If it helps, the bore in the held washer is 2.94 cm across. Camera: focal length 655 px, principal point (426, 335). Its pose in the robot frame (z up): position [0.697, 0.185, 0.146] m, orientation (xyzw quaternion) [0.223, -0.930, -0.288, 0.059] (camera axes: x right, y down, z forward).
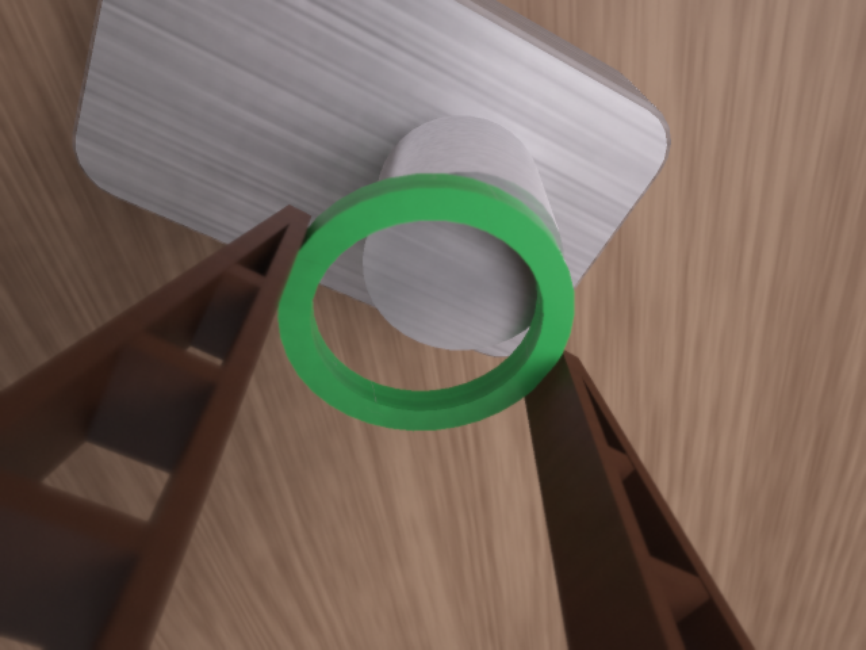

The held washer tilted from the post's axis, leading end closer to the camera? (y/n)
Yes

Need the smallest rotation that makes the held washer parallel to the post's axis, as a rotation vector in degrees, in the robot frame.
[0, 5, 0]

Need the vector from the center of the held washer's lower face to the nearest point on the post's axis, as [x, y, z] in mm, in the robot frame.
[-2.1, -6.3, 0.0]

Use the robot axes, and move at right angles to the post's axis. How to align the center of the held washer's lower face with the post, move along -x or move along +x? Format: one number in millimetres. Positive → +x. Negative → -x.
-2.1

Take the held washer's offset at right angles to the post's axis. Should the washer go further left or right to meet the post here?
right

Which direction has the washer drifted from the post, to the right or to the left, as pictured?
It has drifted to the left.

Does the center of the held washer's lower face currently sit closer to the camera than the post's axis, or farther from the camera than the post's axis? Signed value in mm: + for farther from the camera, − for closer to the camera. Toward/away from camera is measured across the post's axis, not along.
4.6

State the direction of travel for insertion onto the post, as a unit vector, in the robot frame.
[0.00, 0.00, -1.00]

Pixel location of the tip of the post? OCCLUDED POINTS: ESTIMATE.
(462, 268)

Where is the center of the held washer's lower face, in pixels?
(425, 306)

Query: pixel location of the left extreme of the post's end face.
(363, 269)

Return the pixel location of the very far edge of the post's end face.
(462, 350)

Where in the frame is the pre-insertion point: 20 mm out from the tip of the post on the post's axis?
(468, 360)

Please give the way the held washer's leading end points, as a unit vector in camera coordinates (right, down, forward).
[-0.06, -0.60, 0.80]

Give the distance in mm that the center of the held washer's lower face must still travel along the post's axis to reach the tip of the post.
1.8 mm

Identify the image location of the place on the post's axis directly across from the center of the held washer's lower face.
(463, 275)
